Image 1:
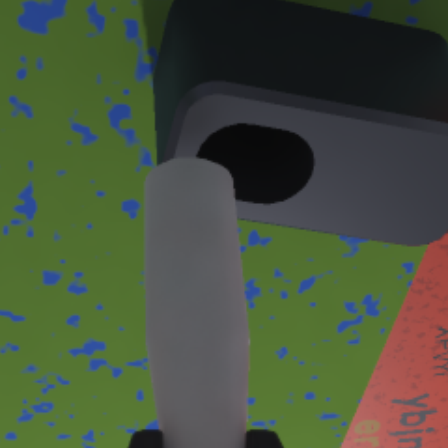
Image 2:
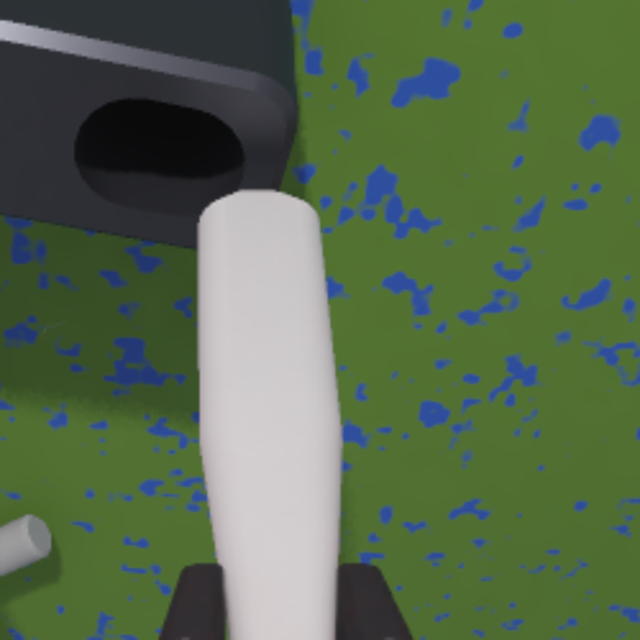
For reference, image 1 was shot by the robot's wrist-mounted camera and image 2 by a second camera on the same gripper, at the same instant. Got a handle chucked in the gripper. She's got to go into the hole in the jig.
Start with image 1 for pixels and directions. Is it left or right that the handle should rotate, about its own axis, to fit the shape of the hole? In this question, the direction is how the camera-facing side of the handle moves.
Right

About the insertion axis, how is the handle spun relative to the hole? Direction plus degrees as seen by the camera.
CCW 11°

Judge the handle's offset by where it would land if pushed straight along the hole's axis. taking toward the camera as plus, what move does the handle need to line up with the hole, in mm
-5 mm

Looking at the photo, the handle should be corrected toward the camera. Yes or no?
No

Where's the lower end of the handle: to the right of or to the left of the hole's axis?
Left

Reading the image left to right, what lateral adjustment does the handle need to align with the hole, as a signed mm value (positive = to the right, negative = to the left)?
+12 mm

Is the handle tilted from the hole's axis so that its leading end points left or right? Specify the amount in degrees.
Right, 1 degree
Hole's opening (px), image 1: [254, 165]
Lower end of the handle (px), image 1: [188, 172]
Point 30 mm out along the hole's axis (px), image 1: [272, 271]
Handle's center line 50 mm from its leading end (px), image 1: [199, 377]
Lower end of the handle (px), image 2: [258, 210]
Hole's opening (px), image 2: [160, 159]
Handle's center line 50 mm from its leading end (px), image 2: [274, 491]
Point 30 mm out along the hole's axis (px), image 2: [151, 307]
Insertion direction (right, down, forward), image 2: [0.00, -0.78, 0.63]
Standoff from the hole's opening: 6 mm
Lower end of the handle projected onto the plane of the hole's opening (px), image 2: [257, 181]
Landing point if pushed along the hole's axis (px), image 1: [186, 151]
